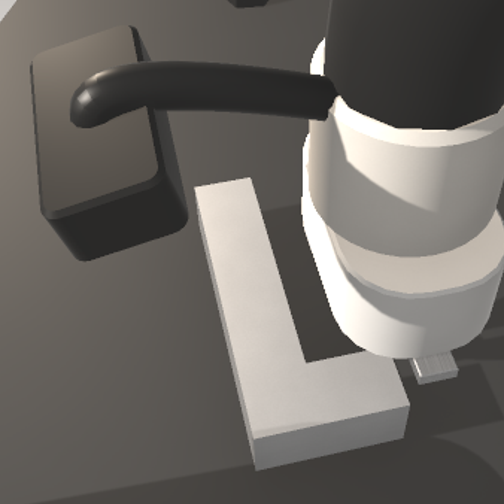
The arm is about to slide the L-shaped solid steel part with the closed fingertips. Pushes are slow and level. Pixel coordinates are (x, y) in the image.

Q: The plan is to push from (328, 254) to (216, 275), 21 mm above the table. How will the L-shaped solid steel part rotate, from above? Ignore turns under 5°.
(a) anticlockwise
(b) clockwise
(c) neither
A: a
